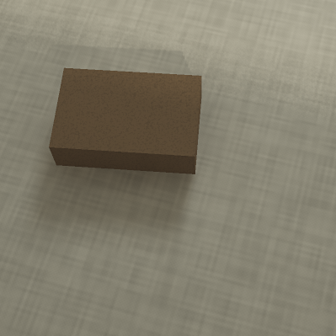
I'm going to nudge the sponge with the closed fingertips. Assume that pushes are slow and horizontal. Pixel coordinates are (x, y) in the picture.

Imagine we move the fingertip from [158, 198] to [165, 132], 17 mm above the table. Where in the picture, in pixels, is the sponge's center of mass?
[128, 120]

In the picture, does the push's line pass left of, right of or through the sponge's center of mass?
Right of it

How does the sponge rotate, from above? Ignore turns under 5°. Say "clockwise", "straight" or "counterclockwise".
counterclockwise
